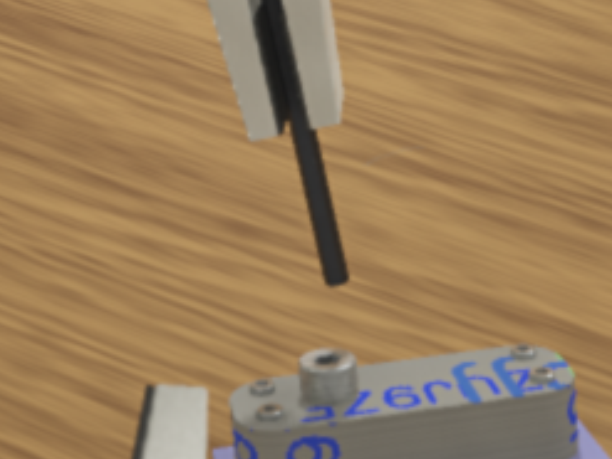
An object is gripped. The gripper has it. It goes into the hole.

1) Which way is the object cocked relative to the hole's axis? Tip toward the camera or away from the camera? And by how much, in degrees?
away, 1 deg
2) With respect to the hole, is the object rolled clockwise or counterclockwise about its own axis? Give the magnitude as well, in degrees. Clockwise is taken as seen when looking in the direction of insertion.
Unclear from this view: probably between 34 deg clockwise and 11 deg counterclockwise. A closer look or another angle would help.
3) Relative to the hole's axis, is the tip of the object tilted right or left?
right
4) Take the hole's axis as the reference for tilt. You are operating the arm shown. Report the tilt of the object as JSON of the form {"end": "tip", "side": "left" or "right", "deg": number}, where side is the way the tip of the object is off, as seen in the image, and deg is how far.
{"end": "tip", "side": "right", "deg": 8}
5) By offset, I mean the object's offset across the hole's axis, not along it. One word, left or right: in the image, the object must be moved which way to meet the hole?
left
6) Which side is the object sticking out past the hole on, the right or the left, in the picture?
right
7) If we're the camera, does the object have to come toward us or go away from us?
toward us
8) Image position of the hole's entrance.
(326, 358)
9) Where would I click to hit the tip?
(337, 282)
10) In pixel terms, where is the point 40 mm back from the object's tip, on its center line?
(282, 38)
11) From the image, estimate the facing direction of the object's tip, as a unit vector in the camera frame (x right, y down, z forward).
[0.22, 0.97, 0.14]
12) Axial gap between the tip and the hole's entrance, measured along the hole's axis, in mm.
9.9 mm
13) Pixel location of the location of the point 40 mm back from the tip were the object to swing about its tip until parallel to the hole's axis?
(316, 31)
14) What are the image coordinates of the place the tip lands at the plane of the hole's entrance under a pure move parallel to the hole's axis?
(342, 343)
